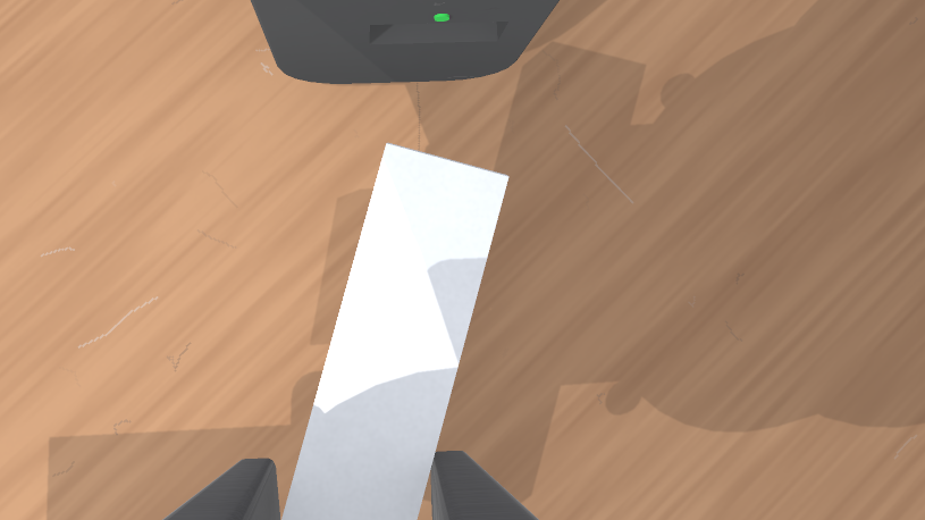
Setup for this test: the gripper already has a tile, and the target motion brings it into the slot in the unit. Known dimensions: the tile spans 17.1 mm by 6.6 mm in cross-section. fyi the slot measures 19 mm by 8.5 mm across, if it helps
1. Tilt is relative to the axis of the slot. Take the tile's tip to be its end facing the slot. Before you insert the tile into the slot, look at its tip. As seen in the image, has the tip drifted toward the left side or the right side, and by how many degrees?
The right side, 18 degrees
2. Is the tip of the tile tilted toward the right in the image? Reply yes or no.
yes
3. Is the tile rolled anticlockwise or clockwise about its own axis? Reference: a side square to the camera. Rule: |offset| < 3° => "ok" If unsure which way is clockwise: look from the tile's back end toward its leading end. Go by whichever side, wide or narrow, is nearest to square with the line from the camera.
ok
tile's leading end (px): (446, 162)
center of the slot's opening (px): (436, 33)
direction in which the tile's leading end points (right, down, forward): [0.27, -0.96, 0.06]
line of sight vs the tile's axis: 81°
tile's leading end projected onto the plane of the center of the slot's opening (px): (440, 31)
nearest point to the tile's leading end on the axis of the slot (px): (442, 163)
